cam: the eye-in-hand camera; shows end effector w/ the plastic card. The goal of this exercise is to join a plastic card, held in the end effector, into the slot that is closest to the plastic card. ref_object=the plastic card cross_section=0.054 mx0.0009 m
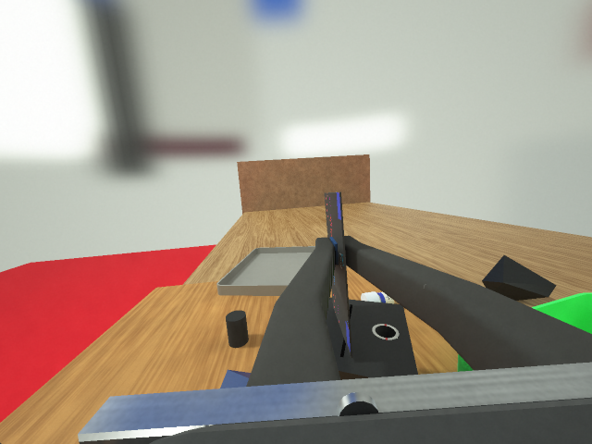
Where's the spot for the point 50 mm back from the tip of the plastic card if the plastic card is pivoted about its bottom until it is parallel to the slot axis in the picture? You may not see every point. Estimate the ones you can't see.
[338, 252]
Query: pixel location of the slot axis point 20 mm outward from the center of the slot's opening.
[346, 297]
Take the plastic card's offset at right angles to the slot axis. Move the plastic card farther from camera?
Yes
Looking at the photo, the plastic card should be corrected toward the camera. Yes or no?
No
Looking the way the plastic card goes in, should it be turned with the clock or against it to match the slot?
With it
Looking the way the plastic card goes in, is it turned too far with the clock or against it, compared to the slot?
Against it
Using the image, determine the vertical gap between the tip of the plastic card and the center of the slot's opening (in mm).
1.4 mm
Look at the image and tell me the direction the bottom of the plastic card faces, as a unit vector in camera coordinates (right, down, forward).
[0.09, 0.99, 0.12]
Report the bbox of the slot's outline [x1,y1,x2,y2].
[340, 304, 352, 356]
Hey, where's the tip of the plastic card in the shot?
[341, 327]
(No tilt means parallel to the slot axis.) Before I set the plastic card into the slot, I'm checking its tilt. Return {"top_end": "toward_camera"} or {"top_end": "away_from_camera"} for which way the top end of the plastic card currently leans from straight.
{"top_end": "away_from_camera"}
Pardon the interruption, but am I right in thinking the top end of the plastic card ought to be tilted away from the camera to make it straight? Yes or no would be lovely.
No
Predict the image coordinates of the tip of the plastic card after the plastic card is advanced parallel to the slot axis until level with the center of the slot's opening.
[341, 329]
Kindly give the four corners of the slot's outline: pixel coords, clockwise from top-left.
[350, 304], [352, 305], [343, 356], [340, 356]
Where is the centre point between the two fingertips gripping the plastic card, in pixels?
[333, 246]
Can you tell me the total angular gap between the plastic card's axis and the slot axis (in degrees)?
3°
